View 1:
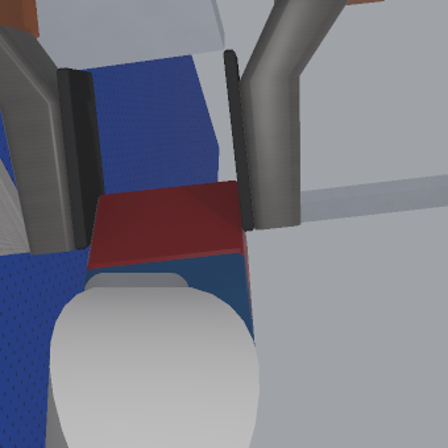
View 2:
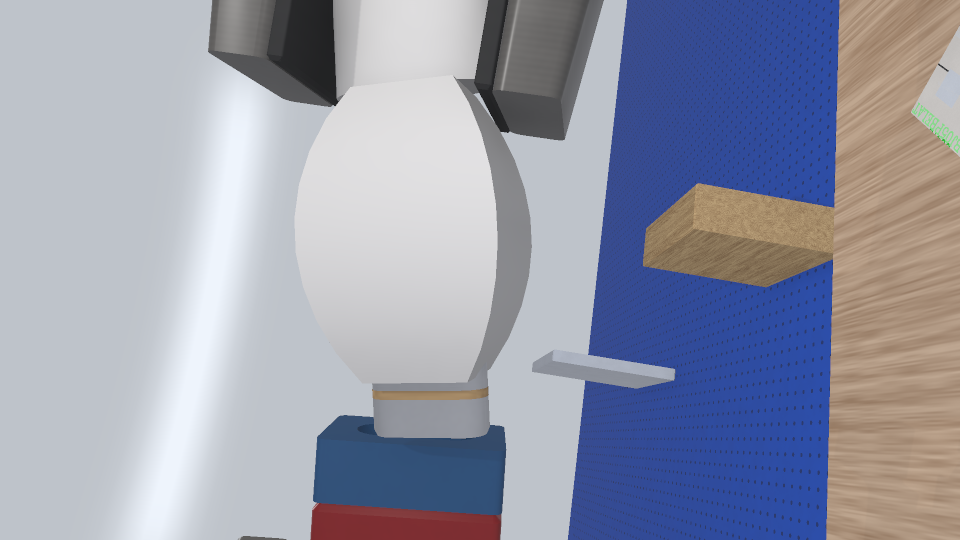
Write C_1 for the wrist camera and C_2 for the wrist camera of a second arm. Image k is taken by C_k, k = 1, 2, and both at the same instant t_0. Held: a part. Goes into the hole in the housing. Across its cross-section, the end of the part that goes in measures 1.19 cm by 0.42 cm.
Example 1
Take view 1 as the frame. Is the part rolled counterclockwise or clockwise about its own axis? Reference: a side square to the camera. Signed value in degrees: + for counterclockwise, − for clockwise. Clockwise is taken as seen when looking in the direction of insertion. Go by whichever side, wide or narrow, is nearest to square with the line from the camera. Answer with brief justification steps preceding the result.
Across its leading end, its midline runs from [87, 286] to [184, 286]
Square to the camera, that would run from [87, 292] to [184, 281]
So it's rolled about 8° clockwise
Answer: -8
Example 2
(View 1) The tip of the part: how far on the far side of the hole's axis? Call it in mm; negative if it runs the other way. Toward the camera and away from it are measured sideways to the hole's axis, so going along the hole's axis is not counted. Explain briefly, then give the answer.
View 1: leading end at [136, 286], hole at [169, 335]
View 2: leading end at [431, 433], hole at [416, 431]
Let g be the gap along the axis, d the offset away from view 1's camera, and s the offset to the right in view 1
s ≈ -4.2 mm
In view 1 it looks -5.4 mm out along the axis: 0.68 g + 0.74 d + 0.02 s = -5.4
In view 2 it looks -0.1 mm out along the axis: 0.97 g + 0.22 d + 0.06 s = -0.1
Solving: g = 2.3 mm, d = -9.3 mm
Answer: -9.3
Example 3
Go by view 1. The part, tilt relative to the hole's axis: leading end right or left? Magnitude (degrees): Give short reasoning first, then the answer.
Leading end at [136, 286]
20 mm back along its center line: [147, 420]
If it were straight, that would be at [124, 422]
The difference has a component of 23.1 px right
At about 10.47 px/mm, that's 23.1 / 10.47 = 2.2 mm
Its tail end leans asin(2.2 / 20) = 6° that way, so its leading end points left
Answer: 6° left
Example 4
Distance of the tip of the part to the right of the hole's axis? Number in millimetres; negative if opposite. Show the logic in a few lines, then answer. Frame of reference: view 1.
Leading end at [136, 286], hole at [169, 335]
Gap along the axis ≈ 2.2 mm
Pushed straight in, it lands at [137, 274]
Its miss has a component of 35.7 px left
Scale that way ≈ 8.41 px/mm
Offset = 35.7 / 8.41 = 4.2 mm
Answer: -4.2
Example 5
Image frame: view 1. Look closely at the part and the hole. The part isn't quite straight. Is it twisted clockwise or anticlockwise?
clockwise
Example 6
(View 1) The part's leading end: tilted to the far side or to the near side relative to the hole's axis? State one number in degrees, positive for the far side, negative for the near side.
1
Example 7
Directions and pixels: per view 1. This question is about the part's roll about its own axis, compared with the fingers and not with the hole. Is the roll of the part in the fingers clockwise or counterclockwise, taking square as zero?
clockwise
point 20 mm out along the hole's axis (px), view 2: [428, 256]
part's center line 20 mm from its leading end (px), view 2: [422, 232]
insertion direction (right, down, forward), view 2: [-0.07, 1.00, -0.01]
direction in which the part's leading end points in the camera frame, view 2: [0.05, 1.00, -0.01]
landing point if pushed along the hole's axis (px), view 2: [430, 455]
